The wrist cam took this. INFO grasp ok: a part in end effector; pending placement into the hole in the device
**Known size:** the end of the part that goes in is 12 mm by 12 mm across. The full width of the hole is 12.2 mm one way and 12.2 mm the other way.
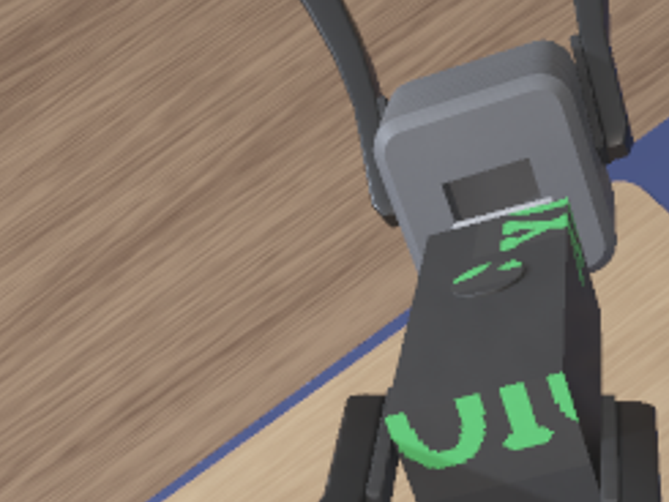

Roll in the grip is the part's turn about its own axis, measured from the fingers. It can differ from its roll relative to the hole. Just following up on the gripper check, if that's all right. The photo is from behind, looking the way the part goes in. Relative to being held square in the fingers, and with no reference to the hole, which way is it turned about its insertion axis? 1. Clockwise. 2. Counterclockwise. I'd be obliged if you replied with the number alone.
2
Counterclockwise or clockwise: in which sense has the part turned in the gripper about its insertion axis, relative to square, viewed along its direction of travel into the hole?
Counterclockwise
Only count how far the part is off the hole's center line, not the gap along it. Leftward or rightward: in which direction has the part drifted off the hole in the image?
Rightward
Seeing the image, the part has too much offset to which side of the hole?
The right
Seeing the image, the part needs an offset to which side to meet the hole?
The left
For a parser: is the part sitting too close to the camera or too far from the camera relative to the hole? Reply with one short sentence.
It is too close to the camera.
